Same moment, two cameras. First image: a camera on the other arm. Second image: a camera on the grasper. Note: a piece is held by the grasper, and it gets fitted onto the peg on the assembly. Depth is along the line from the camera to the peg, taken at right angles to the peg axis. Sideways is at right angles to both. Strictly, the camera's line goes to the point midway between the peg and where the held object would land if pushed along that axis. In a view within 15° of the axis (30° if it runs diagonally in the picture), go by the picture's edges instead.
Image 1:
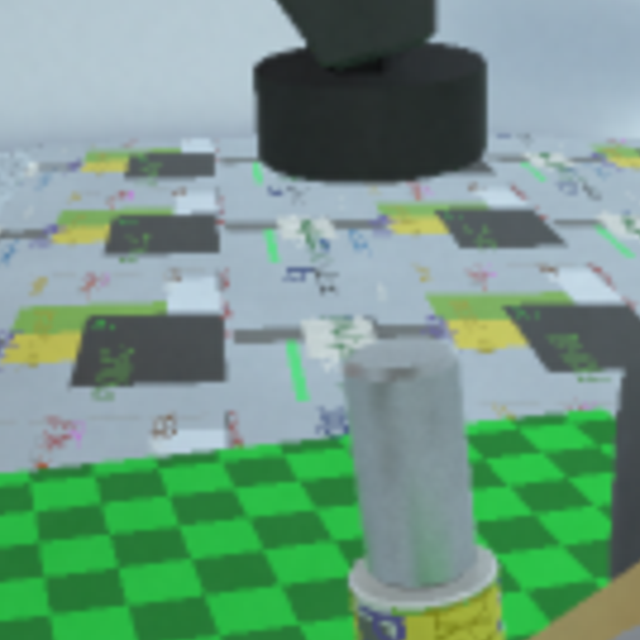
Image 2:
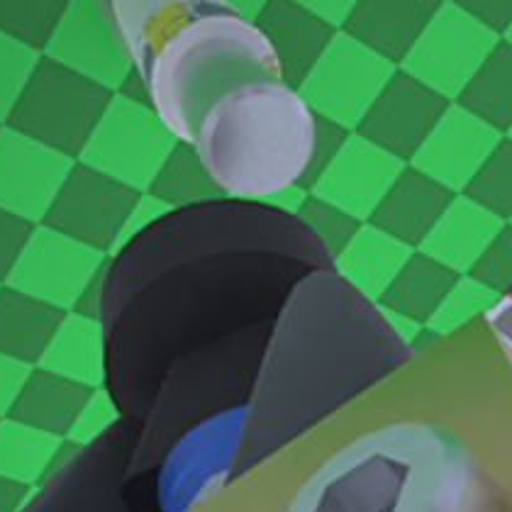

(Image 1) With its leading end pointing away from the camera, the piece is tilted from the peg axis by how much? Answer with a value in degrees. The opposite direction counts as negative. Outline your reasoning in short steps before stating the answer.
If it were straight, the piece would be seen about 81° from end-on
It's seen about 74° from end-on
Its rear end leans 81 - 74 = 7° nearer to the camera, so its leading end points further from the camera
So: 7
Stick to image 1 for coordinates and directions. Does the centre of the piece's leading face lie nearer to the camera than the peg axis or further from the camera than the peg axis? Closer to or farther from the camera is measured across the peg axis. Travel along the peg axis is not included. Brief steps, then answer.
Image 1: leading end at (372, 151), peg at (399, 352)
Image 2: leading end at (220, 302), peg at (259, 143)
Let g be the gap along the axis, d the offset away from image 1's camera, and s the offset to the right in image 1
s ≈ -0.8 mm
In image 1 it looks 24.2 mm out along the axis: 0.95 g + 0.3 d = 24.2
In image 2 it looks -13.9 mm across the axis (right is positive): 0.99 d + 0.13 s = -13.9
Solving: g = 29.9 mm, d = -13.9 mm
So: nearer
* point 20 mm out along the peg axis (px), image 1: (384, 208)
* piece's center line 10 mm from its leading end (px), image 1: (369, 69)
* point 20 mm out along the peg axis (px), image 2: (295, 193)
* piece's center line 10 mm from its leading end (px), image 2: (233, 357)
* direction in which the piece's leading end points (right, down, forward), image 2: [-0.13, -0.56, 0.82]
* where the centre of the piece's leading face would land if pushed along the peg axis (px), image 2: (182, 207)
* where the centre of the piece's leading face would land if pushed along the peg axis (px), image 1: (397, 386)
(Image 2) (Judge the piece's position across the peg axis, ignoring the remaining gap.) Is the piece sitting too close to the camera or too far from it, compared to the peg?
Too far
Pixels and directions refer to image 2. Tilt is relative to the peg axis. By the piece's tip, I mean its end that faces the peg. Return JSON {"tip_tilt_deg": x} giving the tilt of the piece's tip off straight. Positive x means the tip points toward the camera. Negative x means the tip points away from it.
{"tip_tilt_deg": 6}
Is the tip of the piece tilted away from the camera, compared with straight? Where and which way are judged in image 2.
No
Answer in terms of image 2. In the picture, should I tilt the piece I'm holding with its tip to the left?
Yes
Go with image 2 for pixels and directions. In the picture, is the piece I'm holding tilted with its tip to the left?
No
